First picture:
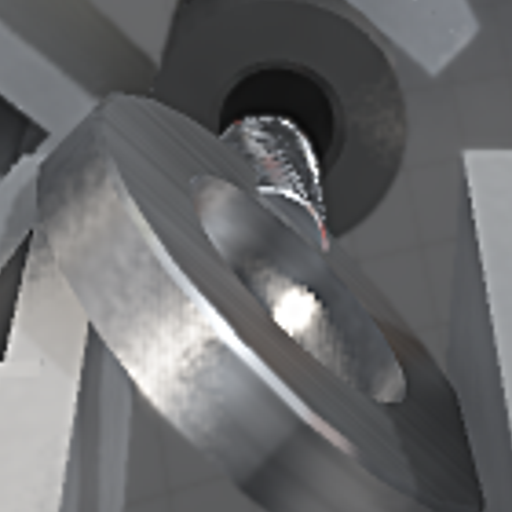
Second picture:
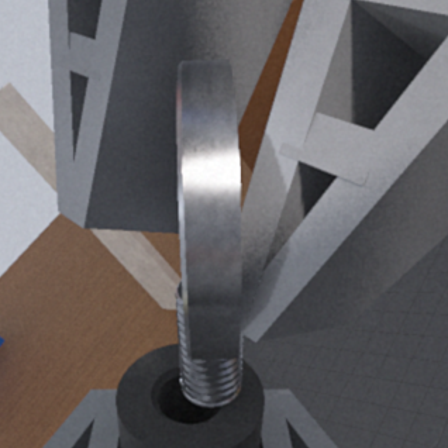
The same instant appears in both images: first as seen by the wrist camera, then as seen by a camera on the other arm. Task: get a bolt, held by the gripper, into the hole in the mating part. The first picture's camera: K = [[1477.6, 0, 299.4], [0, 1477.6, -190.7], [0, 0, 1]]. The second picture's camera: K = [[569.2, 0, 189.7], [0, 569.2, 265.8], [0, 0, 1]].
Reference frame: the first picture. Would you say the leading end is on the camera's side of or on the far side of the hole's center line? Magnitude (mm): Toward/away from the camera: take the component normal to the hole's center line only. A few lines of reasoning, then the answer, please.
The first picture: leading end at (261, 166), hole at (276, 128)
The second picture: leading end at (211, 385), hole at (190, 393)
Let g be the gap along the axis, d the offset away from the first picture's camera, and s the offset to the right in the first picture
s ≈ -0.8 mm
In the first picture it looks 2.1 mm out along the axis: 0.31 g + 0.95 d + 0.01 s = 2.1
In the second picture it looks 0.8 mm out along the axis: 0.67 g + 0.5 d + 0.55 s = 0.8
Solving: g = 0.3 mm, d = 2.1 mm
Final answer: Far side, 2.1 mm
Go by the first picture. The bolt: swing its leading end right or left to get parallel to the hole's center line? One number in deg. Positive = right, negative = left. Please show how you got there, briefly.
Leading end at (261, 166)
30 mm back along its center line: (273, 442)
If it were straight, that would be at (253, 467)
The difference has a component of 19.8 px right
At about 29.04 px/mm, that's 19.8 / 29.04 = 0.7 mm
Its tail end leans asin(0.7 / 30) = 1° that way, so its leading end points left
Final answer: 1
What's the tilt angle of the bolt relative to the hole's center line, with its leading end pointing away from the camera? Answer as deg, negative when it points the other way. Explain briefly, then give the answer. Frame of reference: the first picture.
If it were straight, the bolt would be seen about 20° from end-on
It's seen about 18° from end-on
Its tail end leans 20 - 18 = 2° towards the camera, so its leading end points away from the camera
Final answer: 2
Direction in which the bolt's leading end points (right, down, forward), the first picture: [-0.04, -0.08, 1.00]
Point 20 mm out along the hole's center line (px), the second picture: (190, 215)
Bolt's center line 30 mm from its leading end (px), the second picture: (204, 77)
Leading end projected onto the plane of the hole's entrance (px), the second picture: (211, 387)
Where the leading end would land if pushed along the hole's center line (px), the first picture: (261, 165)
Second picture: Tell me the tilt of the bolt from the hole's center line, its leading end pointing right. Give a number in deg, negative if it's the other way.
2
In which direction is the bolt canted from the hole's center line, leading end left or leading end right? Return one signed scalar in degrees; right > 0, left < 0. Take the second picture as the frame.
2
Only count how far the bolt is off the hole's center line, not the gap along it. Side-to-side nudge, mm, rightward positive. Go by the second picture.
-2.1 mm
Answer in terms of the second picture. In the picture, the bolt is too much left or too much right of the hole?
Too much right
